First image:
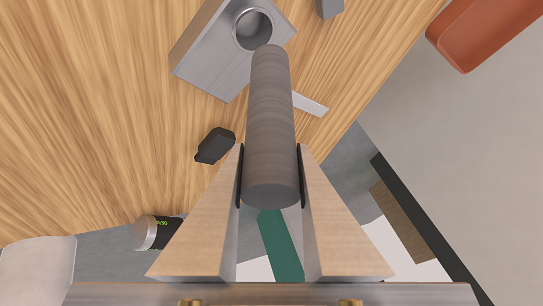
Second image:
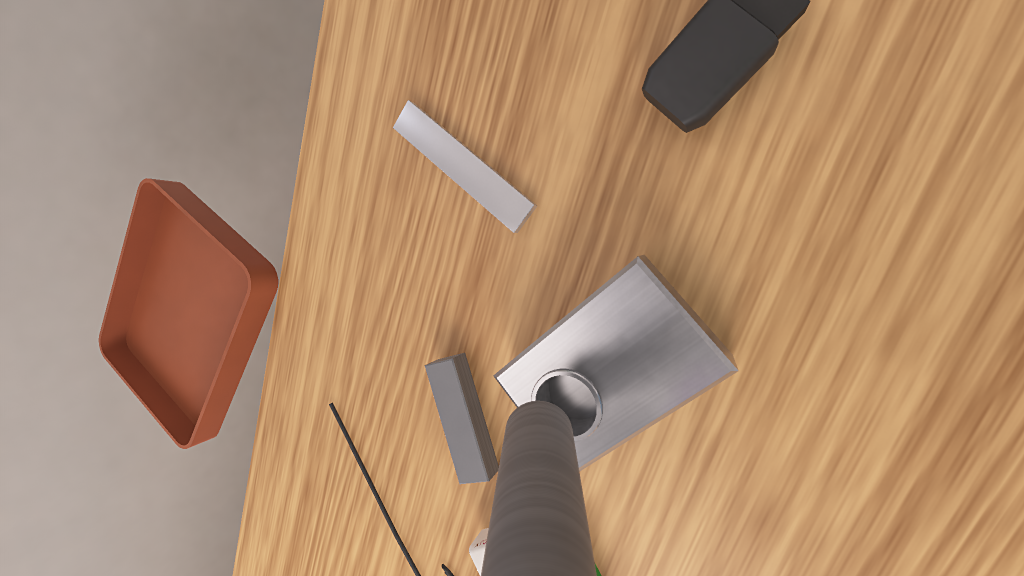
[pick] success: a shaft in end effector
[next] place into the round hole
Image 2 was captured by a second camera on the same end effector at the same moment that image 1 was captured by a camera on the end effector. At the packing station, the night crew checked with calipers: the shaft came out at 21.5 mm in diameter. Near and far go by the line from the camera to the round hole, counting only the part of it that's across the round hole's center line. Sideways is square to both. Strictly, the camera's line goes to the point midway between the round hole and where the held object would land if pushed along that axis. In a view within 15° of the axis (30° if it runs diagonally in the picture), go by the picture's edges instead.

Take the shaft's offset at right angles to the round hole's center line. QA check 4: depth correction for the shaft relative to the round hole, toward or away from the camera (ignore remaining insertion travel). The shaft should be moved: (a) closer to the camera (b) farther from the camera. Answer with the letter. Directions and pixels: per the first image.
a

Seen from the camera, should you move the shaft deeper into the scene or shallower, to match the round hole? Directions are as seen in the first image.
Shallower

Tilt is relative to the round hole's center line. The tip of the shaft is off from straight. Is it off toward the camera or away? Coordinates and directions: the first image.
away

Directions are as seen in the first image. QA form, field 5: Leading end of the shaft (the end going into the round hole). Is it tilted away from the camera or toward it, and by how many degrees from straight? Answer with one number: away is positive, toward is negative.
11°

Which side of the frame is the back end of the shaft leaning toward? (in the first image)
Left

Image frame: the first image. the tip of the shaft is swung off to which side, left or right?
right
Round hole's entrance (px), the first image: [254, 32]
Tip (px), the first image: [270, 62]
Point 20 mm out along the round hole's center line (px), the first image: [264, 49]
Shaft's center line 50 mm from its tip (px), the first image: [270, 126]
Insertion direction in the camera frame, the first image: [-0.33, -0.79, 0.52]
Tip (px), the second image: [538, 432]
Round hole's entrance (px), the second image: [565, 406]
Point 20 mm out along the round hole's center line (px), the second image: [549, 426]
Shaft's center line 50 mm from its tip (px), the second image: [538, 548]
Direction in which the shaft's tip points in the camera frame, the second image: [0.07, -0.15, 0.99]
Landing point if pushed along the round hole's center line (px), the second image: [564, 400]
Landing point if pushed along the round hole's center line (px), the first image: [255, 35]

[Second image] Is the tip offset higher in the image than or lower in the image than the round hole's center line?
Higher

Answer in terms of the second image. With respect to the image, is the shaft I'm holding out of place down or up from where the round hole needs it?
up

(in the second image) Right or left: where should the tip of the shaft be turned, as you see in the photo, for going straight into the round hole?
right

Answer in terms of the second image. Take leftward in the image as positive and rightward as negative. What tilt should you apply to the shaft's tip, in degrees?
-19°
